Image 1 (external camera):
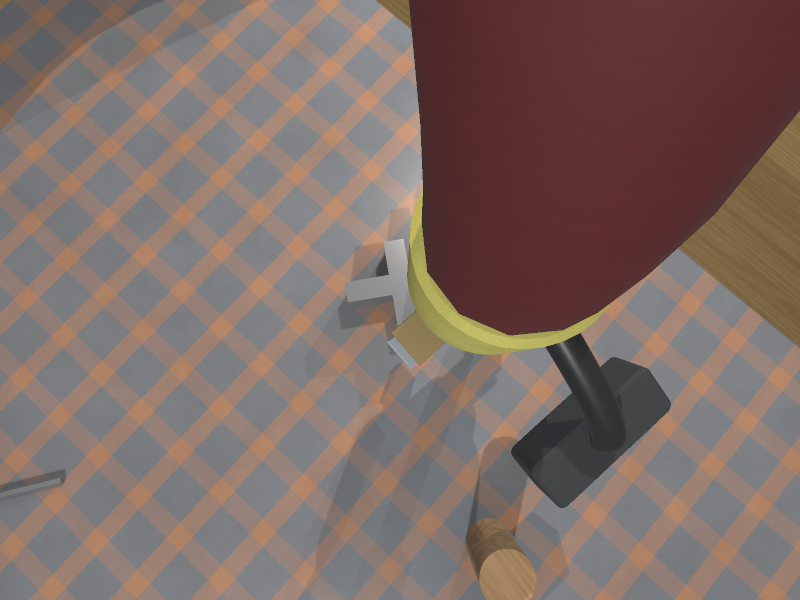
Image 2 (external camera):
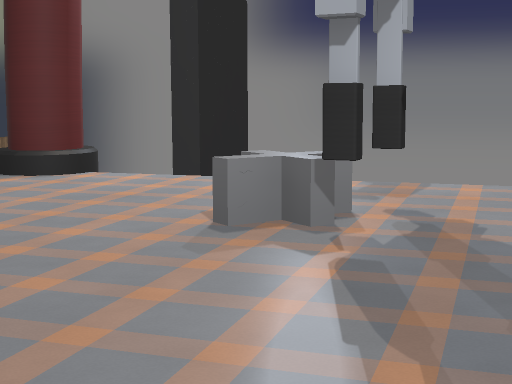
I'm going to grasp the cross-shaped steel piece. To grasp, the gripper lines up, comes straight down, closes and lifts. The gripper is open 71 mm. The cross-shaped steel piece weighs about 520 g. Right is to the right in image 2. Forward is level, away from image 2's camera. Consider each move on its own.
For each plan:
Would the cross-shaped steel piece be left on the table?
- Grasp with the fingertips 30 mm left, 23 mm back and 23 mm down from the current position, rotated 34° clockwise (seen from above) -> No.
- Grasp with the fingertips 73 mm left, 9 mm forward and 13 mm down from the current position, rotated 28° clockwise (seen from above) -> No.
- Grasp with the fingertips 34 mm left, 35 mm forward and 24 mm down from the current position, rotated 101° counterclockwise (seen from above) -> Yes.
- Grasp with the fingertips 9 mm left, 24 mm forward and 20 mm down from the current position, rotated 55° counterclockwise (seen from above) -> No.
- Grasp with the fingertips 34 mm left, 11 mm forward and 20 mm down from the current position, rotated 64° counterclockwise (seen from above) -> No.
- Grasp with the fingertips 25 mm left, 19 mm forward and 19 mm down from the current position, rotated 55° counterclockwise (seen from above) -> No.
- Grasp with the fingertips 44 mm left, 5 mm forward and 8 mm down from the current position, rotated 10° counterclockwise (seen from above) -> No.
